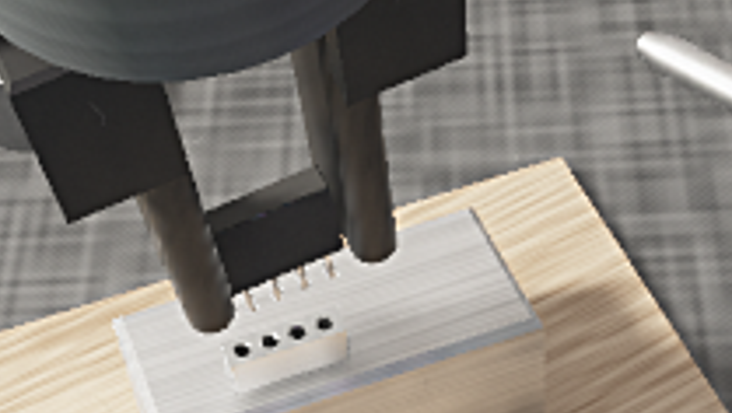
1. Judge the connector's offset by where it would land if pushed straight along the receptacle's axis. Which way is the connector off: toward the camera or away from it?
Away from the camera, 3.8 mm.
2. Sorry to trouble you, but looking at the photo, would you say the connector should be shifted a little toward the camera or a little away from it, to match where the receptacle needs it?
toward
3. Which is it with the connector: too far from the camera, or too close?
Too far from the camera, 3.8 mm.
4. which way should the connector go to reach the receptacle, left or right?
left
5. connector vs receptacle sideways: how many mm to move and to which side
2.7 mm, left
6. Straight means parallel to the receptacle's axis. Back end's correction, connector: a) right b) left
a
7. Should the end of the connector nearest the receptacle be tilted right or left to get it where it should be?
left
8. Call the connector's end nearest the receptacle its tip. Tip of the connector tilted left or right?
Right
